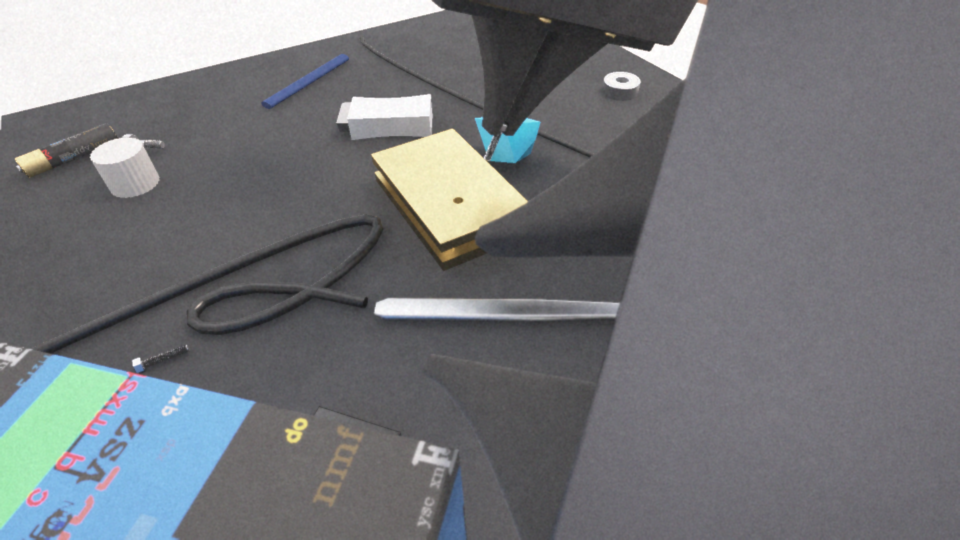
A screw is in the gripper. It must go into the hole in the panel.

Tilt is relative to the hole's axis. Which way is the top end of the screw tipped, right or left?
It's tipped right.
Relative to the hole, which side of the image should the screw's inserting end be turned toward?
Right
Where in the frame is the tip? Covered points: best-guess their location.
[487, 159]
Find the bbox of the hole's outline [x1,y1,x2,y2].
[452, 197, 463, 203]
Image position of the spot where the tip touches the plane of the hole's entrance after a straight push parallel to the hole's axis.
[487, 183]
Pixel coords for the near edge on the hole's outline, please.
[458, 203]
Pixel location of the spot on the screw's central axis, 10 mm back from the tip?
[496, 138]
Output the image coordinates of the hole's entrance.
[458, 200]
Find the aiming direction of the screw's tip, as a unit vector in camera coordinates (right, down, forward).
[-0.36, 0.73, 0.58]
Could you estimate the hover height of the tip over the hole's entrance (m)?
0.012
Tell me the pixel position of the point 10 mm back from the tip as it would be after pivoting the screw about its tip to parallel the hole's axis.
[486, 138]
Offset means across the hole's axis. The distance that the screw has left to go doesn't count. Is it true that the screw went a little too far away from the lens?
Yes
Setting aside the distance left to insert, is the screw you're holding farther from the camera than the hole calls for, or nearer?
Farther
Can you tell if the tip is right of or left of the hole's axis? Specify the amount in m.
0.013 m right
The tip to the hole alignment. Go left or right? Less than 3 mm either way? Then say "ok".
left
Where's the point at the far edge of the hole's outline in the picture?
[458, 197]
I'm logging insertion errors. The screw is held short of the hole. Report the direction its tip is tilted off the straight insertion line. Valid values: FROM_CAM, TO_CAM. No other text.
TO_CAM
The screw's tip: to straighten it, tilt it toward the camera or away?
Away, by 6.2°.
